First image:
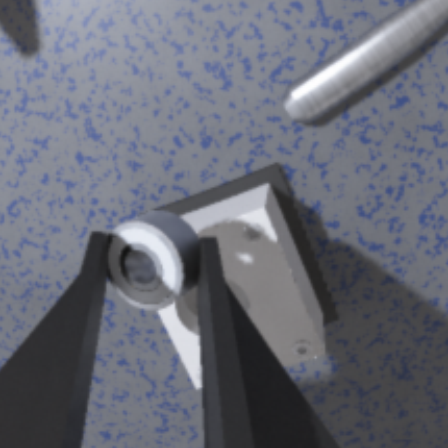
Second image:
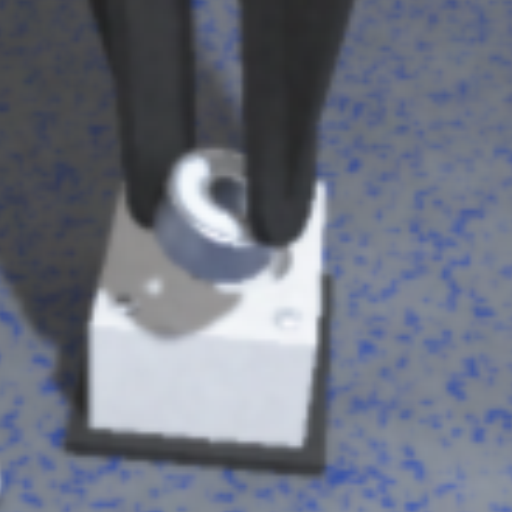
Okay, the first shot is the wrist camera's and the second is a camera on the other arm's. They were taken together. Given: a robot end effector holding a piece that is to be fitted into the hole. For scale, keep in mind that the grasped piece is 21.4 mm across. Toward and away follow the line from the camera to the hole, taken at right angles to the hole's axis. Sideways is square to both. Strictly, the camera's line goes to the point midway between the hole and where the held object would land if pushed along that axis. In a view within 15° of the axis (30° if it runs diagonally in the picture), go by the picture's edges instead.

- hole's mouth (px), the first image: [212, 308]
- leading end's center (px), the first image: [164, 253]
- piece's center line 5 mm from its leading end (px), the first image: [152, 260]
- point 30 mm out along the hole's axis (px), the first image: [191, 365]
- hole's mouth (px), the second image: [236, 256]
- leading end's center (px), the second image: [213, 235]
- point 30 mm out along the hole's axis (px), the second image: [247, 120]
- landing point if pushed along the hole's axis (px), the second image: [205, 347]
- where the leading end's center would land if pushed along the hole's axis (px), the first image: [186, 220]
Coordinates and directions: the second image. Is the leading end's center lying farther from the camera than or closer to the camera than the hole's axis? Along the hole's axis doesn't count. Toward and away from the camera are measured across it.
closer
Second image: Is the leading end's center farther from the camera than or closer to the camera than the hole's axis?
closer
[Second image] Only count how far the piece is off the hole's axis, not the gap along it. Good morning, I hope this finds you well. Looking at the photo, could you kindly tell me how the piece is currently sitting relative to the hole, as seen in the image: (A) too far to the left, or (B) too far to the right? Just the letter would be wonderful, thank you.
A
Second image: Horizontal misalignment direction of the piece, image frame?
left
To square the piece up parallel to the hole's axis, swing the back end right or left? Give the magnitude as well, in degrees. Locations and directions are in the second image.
15 degrees left
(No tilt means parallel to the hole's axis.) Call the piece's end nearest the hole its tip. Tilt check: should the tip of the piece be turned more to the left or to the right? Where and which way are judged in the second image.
right
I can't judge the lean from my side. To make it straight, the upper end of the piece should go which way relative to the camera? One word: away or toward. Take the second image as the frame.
away
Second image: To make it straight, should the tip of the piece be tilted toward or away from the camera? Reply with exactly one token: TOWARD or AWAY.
TOWARD
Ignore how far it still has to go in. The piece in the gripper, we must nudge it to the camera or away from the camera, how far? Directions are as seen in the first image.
Away from the camera, 22.7 mm.
